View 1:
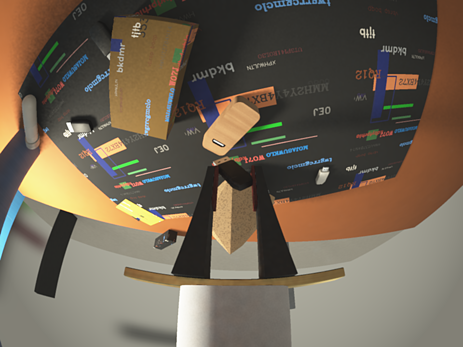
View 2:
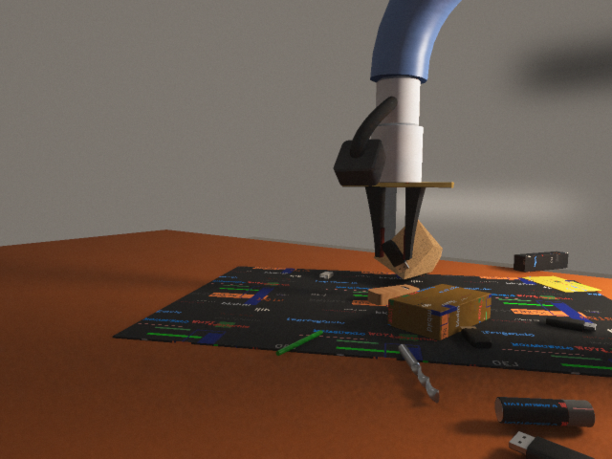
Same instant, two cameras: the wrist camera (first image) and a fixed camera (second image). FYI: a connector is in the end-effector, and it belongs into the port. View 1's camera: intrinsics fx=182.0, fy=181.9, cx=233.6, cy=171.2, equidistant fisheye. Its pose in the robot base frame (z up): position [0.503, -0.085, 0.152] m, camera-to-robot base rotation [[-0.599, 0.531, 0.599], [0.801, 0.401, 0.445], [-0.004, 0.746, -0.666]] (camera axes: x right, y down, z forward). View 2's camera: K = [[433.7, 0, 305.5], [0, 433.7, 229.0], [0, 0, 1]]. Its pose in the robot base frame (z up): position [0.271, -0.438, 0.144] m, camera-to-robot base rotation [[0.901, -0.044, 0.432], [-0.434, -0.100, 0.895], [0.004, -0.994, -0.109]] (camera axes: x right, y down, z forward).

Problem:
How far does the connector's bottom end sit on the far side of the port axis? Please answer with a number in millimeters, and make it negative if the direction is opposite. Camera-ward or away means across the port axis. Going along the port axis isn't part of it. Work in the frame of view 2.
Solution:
3.4
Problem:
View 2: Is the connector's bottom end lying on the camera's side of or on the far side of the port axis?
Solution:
Far side
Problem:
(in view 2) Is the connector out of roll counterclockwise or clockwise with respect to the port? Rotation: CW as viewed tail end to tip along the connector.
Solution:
Counterclockwise
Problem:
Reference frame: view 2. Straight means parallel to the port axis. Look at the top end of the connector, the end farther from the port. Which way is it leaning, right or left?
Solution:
Left
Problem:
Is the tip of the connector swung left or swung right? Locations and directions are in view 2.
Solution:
It's swung right.
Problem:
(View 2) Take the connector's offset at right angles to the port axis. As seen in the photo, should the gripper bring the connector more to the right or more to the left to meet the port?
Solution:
It should bring it more to the right.
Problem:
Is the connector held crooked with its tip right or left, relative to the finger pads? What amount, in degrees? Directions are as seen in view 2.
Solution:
31° right
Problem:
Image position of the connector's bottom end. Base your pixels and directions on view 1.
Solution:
(220, 160)
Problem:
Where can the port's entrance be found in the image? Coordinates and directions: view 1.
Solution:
(218, 143)
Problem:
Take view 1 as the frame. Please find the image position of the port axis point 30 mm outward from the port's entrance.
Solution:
(216, 166)
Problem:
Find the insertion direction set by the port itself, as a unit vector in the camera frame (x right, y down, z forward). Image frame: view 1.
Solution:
[0.00, -0.75, 0.67]
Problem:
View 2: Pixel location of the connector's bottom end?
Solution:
(404, 270)
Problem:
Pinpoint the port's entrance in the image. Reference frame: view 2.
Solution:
(405, 287)
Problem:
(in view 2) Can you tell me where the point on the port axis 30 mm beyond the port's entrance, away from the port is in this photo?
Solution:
(406, 263)
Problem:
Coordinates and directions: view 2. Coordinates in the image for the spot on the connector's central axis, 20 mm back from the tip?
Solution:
(395, 256)
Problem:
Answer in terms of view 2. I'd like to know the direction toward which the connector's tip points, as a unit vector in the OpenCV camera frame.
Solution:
[0.55, 0.83, 0.03]
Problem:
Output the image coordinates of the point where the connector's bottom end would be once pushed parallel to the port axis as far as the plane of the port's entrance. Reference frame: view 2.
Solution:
(403, 286)
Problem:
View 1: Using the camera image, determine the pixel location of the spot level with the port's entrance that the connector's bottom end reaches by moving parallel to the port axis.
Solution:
(221, 145)
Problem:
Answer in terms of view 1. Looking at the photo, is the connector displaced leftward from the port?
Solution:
No
